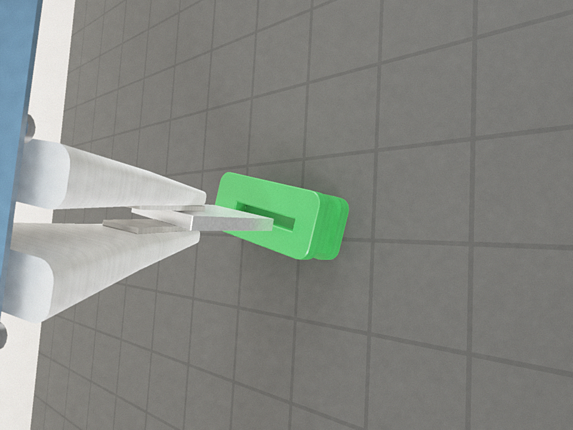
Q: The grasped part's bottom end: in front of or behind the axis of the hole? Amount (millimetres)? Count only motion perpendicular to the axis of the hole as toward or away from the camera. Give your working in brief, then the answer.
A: Leading end at (242, 217), hole at (262, 215)
Gap along the axis ≈ 7.8 mm
Pushed straight in, it lands at (255, 218)
Its miss has a component of 6.7 px away from the viewer
Scale that way ≈ 1.72 px/mm
Offset = 6.7 / 1.72 = 3.9 mm
=> 3.9 mm behind

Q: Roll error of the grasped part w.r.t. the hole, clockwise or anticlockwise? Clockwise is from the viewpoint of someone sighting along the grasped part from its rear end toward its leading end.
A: Anticlockwise

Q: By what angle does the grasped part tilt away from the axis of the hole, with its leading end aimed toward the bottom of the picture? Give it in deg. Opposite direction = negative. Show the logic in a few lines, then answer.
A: Leading end at (242, 217)
30 mm back along its center line: (181, 214)
If it were straight, that would be at (181, 209)
The difference has a component of 5.4 px toward the bottom of the picture
At about 2.85 px/mm, that's 5.4 / 2.85 = 1.9 mm
Its rear end leans asin(1.9 / 30) = 4° that way, so its leading end points toward the top of the picture
=> -4

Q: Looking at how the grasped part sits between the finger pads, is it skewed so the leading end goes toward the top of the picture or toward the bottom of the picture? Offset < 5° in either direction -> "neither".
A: neither

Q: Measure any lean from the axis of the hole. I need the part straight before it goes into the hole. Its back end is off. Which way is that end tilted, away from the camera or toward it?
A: Toward the camera.

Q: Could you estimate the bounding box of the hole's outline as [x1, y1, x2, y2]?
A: [233, 201, 294, 231]

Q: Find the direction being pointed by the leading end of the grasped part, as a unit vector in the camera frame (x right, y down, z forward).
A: [0.61, 0.03, 0.79]

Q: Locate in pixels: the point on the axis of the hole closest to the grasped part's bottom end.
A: (249, 213)
